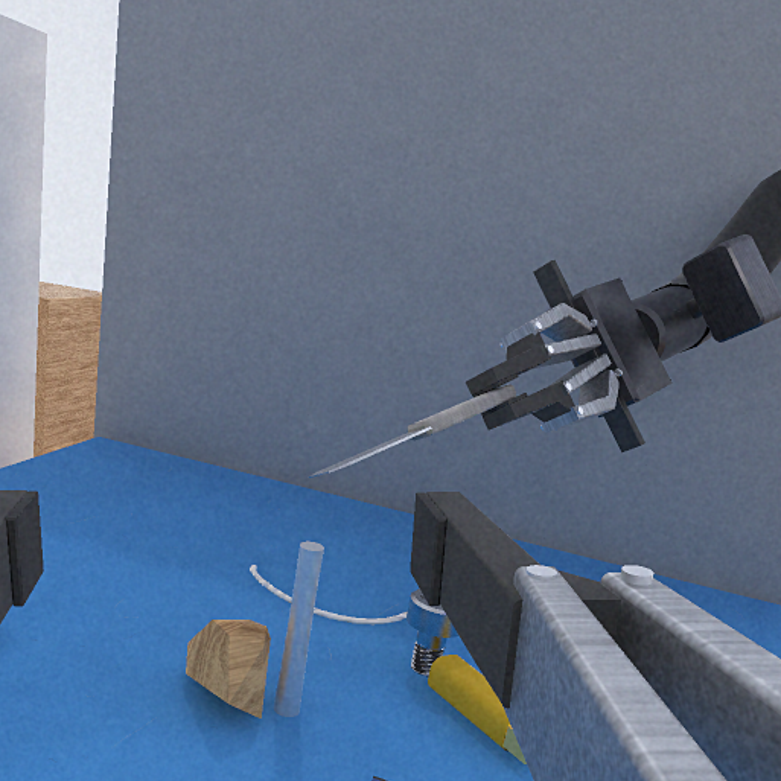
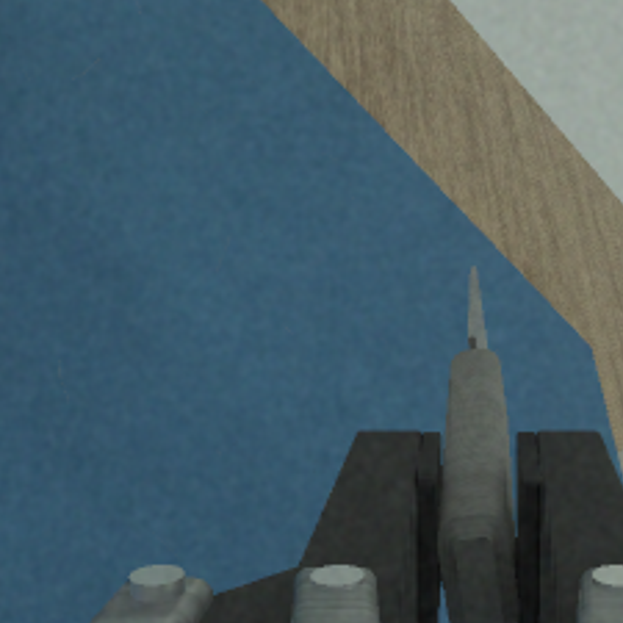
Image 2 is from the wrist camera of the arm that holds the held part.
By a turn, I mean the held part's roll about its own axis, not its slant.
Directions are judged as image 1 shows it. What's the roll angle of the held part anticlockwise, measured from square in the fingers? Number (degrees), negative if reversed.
-8
